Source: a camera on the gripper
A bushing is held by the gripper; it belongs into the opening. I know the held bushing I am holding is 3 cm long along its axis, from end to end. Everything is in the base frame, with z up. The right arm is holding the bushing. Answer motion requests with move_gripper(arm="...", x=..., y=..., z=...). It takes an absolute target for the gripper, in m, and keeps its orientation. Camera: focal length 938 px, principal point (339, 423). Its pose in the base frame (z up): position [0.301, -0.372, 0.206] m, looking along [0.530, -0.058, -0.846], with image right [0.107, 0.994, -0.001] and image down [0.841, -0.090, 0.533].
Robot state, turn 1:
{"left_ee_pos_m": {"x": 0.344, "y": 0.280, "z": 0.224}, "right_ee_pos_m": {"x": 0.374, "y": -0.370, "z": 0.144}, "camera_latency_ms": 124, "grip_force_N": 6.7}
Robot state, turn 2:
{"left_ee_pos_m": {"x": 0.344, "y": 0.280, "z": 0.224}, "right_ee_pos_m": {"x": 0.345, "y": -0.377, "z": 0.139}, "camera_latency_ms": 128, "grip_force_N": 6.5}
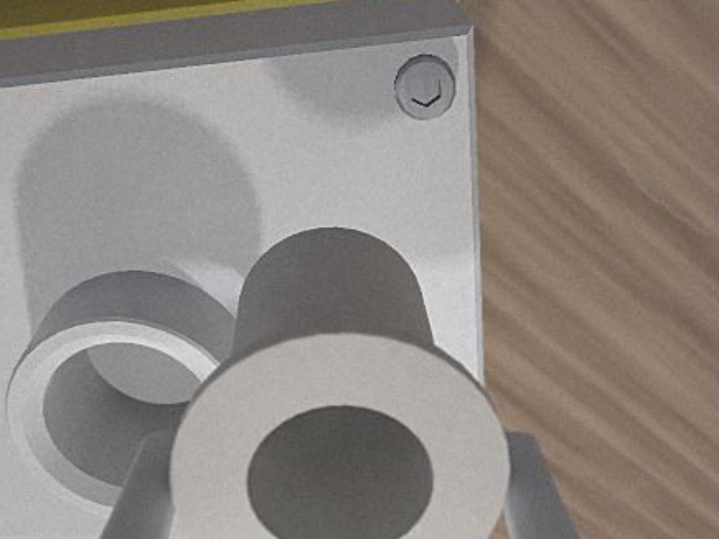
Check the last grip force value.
6.5 N
